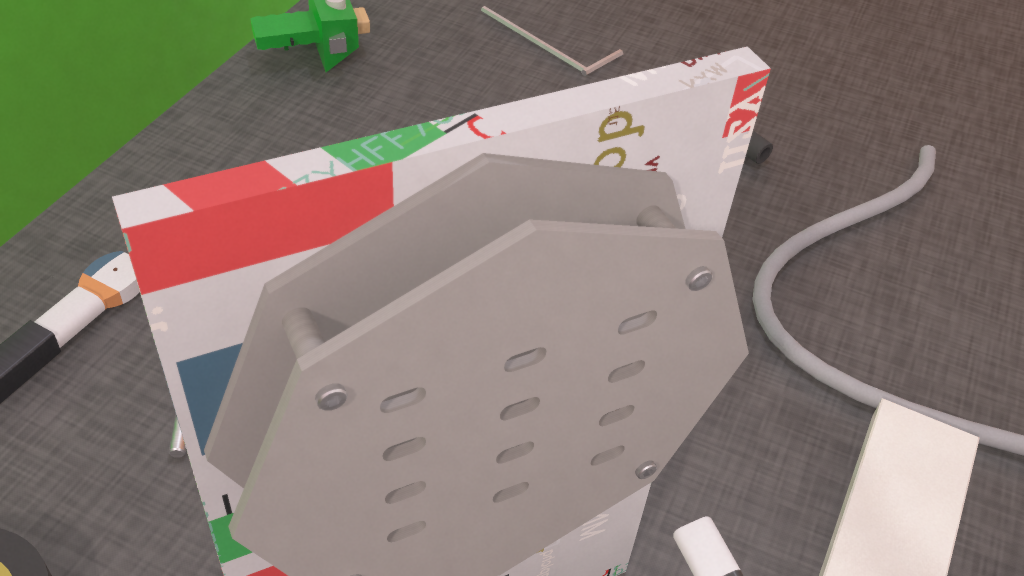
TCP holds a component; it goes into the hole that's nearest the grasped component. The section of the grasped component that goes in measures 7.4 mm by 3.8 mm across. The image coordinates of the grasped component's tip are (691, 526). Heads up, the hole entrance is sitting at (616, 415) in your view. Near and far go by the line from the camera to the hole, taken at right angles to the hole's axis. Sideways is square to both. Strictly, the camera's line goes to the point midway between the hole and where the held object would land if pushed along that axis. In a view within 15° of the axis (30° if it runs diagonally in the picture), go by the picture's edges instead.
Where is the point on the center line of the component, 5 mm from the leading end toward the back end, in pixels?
(705, 551)
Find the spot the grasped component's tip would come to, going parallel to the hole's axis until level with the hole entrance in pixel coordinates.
(614, 408)
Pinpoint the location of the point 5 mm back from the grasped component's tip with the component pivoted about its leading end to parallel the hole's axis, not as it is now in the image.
(707, 550)
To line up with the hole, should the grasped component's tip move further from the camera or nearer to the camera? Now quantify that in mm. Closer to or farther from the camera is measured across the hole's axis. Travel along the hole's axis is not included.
Further, 2.8 mm
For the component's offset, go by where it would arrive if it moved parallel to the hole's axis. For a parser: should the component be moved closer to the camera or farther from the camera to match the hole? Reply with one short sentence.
It should be moved farther from the camera.
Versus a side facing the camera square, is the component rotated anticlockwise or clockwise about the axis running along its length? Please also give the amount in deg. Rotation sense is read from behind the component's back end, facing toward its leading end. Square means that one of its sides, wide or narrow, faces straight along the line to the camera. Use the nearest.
Clockwise, 10 degrees
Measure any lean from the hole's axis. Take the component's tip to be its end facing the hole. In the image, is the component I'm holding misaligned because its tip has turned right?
Yes
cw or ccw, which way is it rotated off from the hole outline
ccw
